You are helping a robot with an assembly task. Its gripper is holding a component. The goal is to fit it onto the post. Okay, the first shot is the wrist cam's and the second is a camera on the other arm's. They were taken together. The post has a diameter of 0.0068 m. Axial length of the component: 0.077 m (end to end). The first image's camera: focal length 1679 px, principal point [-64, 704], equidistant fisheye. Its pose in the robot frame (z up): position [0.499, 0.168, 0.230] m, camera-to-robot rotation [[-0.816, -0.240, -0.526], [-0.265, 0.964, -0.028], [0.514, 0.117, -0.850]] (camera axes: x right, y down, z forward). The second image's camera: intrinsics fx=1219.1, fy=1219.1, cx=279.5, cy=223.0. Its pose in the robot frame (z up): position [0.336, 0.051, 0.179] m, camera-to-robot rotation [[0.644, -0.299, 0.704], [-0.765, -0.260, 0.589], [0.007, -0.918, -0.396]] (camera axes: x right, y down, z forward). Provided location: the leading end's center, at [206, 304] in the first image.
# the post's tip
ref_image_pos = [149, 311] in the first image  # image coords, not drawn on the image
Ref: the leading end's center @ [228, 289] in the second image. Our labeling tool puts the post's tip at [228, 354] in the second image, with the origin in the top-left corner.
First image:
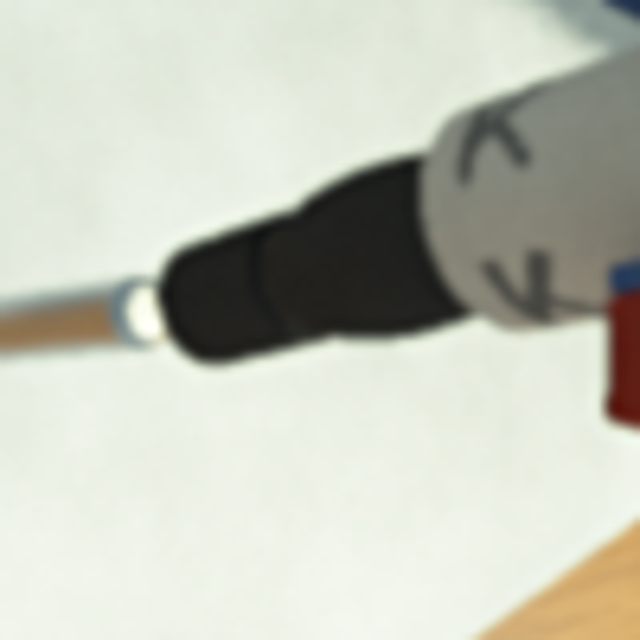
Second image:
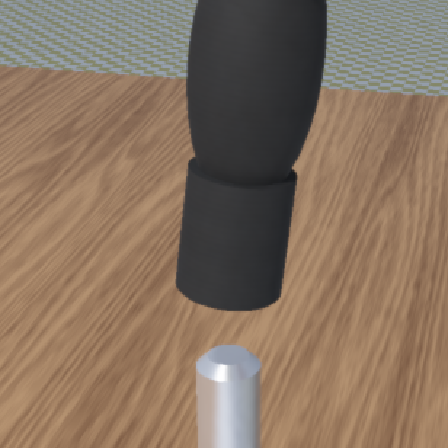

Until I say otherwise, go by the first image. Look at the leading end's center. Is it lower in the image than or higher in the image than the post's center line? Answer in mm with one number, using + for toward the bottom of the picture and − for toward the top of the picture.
0
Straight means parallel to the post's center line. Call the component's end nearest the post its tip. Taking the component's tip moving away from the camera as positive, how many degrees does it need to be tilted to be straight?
-4°
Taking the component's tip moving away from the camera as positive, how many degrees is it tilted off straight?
4°
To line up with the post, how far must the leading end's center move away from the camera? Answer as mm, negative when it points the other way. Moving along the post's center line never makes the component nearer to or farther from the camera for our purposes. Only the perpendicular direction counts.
0
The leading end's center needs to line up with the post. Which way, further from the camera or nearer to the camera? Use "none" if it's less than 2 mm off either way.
none
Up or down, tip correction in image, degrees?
Up 6°
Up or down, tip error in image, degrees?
Down 6°
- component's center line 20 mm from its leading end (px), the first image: [363, 258]
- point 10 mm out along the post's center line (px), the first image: [225, 303]
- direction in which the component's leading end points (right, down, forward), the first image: [-0.44, -0.02, 0.90]
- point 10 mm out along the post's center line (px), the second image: [227, 268]
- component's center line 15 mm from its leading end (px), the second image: [245, 150]
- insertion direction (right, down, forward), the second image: [-0.01, 0.92, 0.40]
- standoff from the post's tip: 8 mm
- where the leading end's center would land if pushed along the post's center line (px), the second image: [228, 354]
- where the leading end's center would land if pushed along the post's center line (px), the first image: [149, 311]
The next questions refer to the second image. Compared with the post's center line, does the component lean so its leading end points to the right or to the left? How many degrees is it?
7° left
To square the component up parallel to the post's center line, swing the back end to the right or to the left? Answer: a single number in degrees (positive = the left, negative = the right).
7
